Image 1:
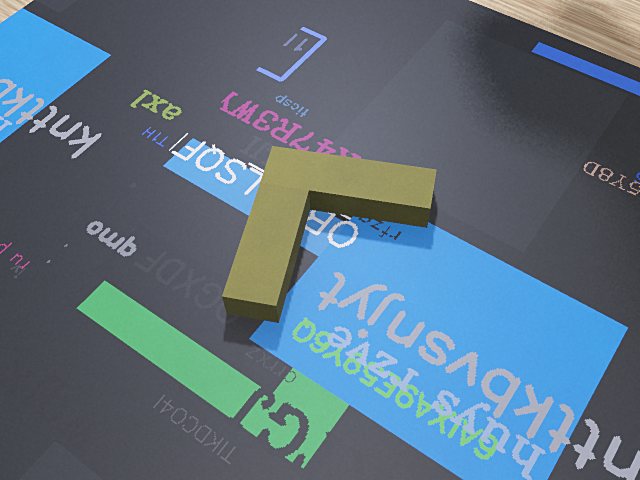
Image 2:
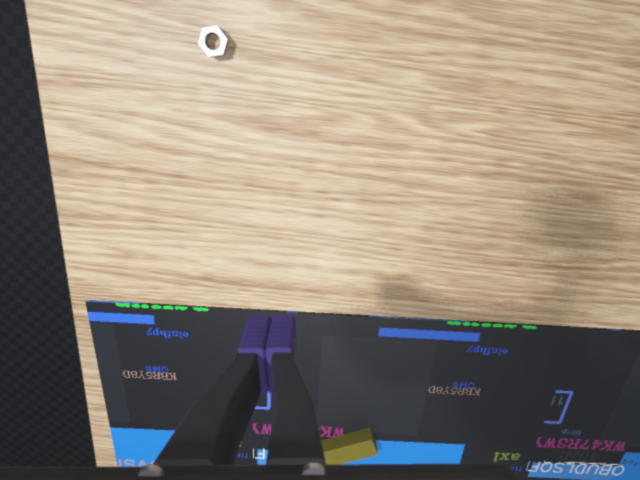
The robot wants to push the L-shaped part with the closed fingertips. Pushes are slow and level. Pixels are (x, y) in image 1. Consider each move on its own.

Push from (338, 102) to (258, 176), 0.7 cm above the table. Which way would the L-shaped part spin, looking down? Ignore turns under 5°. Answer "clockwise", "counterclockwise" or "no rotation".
counterclockwise

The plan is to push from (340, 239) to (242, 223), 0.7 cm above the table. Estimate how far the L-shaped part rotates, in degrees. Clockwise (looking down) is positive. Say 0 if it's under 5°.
19

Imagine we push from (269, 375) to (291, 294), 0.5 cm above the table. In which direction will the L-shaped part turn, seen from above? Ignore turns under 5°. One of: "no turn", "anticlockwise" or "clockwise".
no turn

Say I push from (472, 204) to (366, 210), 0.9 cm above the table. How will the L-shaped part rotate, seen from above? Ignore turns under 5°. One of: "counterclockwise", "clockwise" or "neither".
neither

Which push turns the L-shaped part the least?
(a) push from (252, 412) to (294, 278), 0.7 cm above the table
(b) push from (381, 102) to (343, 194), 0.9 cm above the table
(a)
